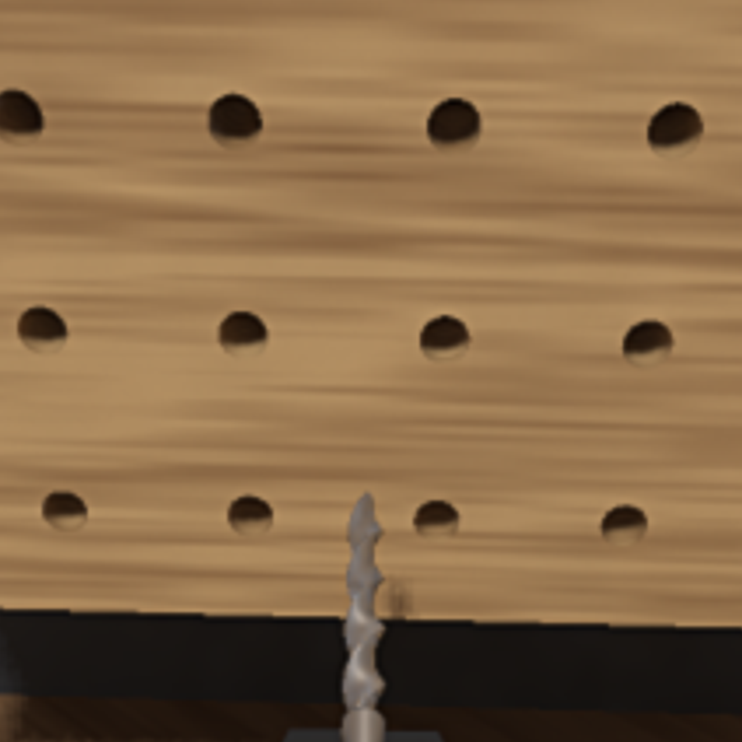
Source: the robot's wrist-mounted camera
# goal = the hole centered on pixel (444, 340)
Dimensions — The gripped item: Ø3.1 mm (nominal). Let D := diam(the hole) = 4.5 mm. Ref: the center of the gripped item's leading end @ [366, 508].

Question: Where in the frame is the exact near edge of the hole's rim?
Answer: [446, 315]
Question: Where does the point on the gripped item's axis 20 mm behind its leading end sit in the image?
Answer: [364, 631]
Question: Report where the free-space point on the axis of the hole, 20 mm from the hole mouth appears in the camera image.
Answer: [446, 441]
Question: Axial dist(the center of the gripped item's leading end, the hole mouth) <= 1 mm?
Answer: No
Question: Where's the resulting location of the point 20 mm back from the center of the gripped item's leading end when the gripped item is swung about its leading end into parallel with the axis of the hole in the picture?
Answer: [358, 631]
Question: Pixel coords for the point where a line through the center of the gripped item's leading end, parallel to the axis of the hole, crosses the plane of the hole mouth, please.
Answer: [370, 450]
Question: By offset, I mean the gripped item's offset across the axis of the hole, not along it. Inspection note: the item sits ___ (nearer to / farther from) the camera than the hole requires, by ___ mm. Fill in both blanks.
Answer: Farther from, 10.7 mm
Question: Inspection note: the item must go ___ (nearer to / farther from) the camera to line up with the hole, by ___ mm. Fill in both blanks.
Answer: Nearer to, 10.7 mm
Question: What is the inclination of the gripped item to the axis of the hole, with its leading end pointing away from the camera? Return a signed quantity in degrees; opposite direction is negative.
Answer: 0
